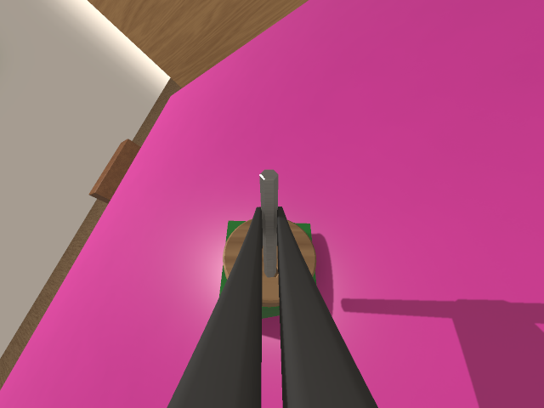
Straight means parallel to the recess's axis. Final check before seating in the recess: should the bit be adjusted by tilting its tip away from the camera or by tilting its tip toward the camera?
It should be adjusted by tilting its tip 6° away from the camera.
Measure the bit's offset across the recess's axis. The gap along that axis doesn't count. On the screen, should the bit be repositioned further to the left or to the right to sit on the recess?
It should be repositioned further to the right.
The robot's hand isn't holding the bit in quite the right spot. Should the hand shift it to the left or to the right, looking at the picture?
It should shift it to the right.
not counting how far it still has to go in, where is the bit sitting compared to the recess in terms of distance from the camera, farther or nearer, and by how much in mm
nearer, 4.4 mm
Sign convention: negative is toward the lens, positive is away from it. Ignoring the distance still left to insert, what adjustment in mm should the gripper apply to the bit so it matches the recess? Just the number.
4.4
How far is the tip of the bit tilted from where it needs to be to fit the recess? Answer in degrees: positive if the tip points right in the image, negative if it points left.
+5°
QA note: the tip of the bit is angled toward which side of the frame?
Right
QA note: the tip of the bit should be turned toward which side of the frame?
Left
